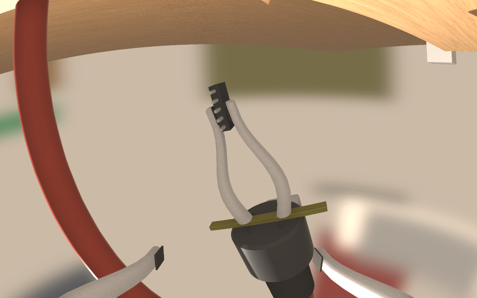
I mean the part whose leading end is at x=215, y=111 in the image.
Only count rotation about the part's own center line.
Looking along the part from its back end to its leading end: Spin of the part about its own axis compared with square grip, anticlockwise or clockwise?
Anticlockwise

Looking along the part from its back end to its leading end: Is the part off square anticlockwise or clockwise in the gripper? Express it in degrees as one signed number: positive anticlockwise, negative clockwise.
7

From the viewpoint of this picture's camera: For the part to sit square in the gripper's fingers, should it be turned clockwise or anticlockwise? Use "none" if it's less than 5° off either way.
Anticlockwise
